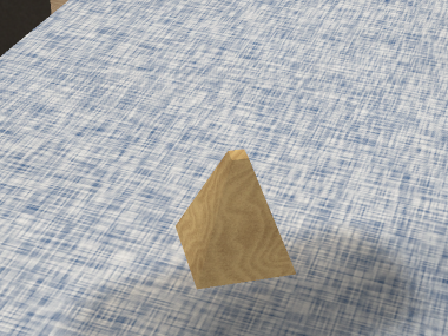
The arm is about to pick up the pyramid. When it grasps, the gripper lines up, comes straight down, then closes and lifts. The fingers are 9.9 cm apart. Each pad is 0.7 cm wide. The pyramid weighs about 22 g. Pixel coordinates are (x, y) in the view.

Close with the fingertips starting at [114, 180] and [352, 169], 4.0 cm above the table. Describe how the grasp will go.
It's held firmly, and lifts cleanly.
